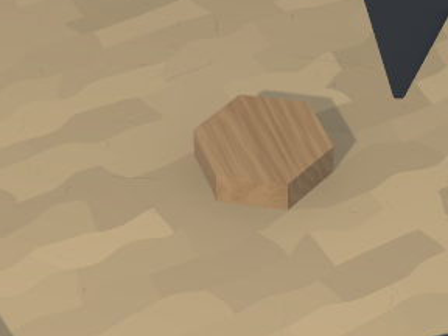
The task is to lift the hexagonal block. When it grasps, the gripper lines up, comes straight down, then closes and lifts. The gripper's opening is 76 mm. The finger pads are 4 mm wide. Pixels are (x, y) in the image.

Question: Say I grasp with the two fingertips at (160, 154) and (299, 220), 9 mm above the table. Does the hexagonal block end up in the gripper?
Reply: No
